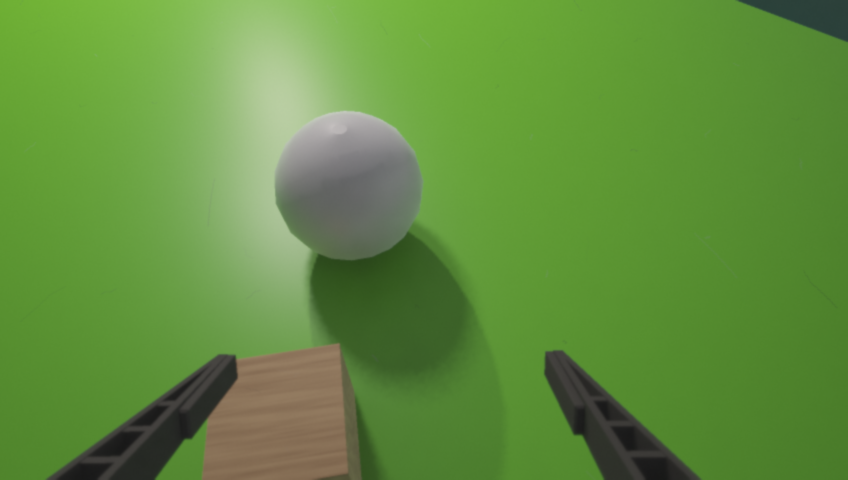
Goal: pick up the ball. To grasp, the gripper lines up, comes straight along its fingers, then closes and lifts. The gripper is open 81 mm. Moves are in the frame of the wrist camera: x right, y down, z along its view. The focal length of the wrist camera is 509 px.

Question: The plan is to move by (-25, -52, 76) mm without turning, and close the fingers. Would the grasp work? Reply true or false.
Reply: false

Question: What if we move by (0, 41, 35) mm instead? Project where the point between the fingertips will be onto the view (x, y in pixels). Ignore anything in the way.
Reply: (397, 460)

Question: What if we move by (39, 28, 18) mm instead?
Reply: (526, 441)

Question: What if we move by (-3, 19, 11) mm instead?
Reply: (382, 421)

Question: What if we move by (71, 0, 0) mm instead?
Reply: (660, 364)

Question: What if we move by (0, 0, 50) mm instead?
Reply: (399, 330)

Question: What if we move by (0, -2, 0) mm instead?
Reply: (390, 358)

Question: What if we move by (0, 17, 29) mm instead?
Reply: (396, 394)

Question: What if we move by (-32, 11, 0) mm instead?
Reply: (268, 405)
